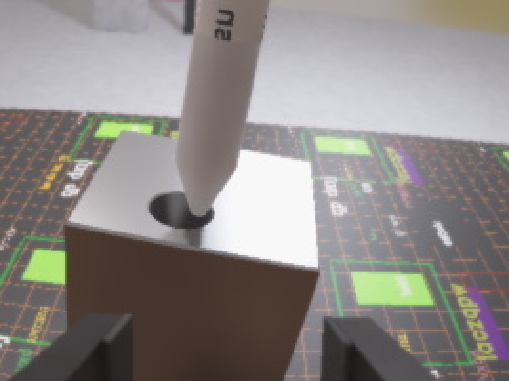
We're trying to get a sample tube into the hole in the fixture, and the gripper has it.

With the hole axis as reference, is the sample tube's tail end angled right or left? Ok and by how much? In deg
1° right
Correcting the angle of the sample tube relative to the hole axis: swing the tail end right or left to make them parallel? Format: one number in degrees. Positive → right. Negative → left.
-1
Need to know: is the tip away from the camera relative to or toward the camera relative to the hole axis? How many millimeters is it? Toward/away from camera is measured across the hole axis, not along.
1 mm toward
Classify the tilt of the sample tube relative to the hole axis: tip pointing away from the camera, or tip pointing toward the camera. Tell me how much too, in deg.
6° toward
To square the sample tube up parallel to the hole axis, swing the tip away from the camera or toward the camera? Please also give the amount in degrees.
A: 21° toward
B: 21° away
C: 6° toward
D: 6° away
D
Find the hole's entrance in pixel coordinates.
[181, 208]
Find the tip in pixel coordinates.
[197, 212]
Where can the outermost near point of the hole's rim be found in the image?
[178, 227]
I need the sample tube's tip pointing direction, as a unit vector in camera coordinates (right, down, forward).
[-0.17, 0.91, 0.37]
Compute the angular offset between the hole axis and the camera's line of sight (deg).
57
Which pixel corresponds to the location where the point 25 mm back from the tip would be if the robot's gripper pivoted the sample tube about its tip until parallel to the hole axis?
[208, 146]
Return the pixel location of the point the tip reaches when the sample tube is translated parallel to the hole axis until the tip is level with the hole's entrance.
[197, 213]
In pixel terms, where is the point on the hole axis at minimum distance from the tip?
[181, 207]
